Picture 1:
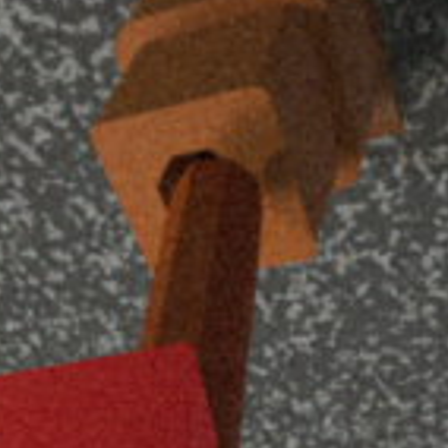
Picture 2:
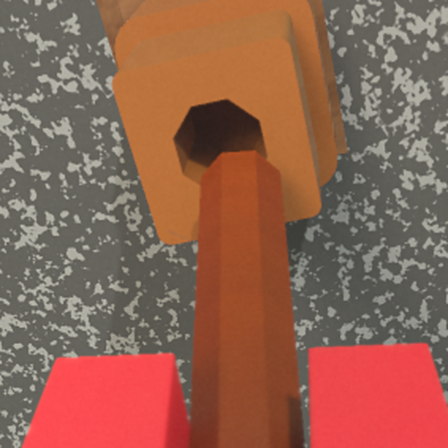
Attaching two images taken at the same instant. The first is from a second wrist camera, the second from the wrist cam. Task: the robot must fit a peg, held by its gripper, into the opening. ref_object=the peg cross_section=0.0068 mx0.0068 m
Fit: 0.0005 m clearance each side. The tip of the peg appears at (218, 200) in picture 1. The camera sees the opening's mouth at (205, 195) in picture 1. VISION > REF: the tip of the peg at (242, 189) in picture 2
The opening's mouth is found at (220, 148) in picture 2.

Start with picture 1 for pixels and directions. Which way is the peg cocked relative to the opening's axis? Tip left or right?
Left
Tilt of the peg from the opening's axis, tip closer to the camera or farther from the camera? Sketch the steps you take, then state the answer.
If it were straight, the peg would be seen about 36° from end-on
It's seen about 30° from end-on
Its rear end leans 36 - 30 = 6° closer to the camera, so its tip points farther from the camera
Final answer: Farther
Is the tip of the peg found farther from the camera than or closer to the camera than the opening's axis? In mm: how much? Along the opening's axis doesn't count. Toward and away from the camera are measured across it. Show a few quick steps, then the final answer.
Picture 1: tip at (218, 200), opening at (205, 195)
Picture 2: tip at (242, 189), opening at (220, 148)
Let g be the gap along the axis, d the offset away from picture 1's camera, and s the offset to the right in picture 1
s ≈ 1.2 mm
In picture 1 it looks -0.1 mm out along the axis: 0.58 g + 0.81 d - 0.01 s = -0.1
In picture 2 it looks 2.6 mm across the axis (right is positive): -0.98 d - 0.19 s = 2.6
Solving: g = 3.9 mm, d = -2.9 mm
Final answer: Closer, 2.9 mm
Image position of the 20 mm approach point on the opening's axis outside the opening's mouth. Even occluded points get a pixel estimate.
(138, 356)
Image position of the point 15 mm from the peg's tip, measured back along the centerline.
(199, 314)
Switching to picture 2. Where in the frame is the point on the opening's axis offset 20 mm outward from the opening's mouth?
(200, 232)
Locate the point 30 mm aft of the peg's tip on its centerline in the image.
(247, 420)
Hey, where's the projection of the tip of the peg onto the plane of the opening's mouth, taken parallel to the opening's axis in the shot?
(244, 174)
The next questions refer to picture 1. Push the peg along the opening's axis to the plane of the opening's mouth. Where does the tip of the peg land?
(229, 172)
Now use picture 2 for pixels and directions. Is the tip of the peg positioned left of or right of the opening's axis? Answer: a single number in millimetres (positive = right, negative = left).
2.5
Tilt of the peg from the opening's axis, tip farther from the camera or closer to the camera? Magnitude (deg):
Closer, 8°
